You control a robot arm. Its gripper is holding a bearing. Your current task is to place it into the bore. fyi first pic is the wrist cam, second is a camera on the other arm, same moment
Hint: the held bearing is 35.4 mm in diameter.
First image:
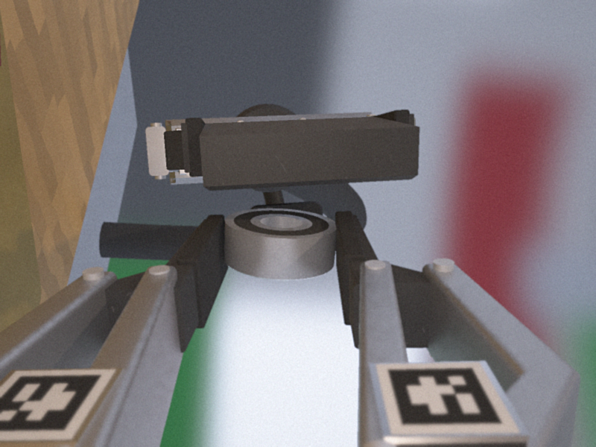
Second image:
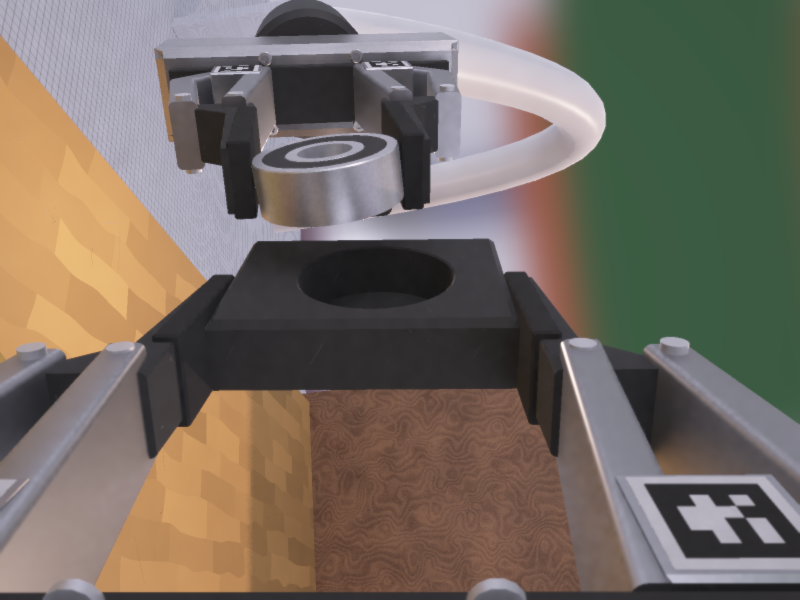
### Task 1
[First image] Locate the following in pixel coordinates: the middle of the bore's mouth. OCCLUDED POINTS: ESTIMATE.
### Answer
[307, 172]
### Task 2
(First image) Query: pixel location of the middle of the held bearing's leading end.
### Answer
[281, 221]
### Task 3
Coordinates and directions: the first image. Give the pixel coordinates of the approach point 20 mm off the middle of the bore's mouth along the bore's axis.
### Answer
[308, 228]
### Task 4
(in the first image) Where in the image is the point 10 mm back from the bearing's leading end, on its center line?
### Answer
[279, 252]
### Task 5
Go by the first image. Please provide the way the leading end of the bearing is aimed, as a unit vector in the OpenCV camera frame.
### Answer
[0.06, -0.96, -0.26]
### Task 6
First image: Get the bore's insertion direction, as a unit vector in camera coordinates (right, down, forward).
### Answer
[-0.03, -0.96, -0.26]
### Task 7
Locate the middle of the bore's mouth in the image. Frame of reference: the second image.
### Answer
[375, 274]
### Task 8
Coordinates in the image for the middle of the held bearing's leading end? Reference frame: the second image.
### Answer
[332, 201]
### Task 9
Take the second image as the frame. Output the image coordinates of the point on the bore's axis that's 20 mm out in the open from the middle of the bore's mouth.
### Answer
[372, 190]
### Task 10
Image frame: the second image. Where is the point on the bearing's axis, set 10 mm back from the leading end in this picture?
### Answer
[326, 162]
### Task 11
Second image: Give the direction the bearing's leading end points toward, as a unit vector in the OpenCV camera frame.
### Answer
[0.11, 0.90, 0.43]
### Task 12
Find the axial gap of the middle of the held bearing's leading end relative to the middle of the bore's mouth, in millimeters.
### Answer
12.6 mm
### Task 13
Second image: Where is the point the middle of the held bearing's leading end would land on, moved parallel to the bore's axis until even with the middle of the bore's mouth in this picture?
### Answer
[335, 249]
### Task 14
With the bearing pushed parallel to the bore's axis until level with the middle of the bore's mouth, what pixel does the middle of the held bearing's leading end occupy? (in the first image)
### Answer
[280, 182]
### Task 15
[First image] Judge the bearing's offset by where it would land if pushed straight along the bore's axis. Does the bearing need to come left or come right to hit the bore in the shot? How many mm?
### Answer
Right, 8.9 mm
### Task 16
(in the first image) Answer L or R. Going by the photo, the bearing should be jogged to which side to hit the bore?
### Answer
R
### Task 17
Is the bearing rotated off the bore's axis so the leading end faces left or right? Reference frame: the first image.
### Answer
right
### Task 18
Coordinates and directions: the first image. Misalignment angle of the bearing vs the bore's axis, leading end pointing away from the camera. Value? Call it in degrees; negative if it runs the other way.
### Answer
0
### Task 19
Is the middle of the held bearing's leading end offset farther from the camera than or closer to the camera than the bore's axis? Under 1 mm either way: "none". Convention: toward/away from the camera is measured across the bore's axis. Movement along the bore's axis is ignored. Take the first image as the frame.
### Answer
closer
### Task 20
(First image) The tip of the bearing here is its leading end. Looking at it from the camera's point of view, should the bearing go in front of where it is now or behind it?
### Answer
behind
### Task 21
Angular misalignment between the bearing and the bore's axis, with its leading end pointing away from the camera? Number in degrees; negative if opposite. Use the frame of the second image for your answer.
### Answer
0
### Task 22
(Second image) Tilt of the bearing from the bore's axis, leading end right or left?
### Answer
right
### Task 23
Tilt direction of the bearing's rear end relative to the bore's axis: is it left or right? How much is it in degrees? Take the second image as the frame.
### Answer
left, 5°
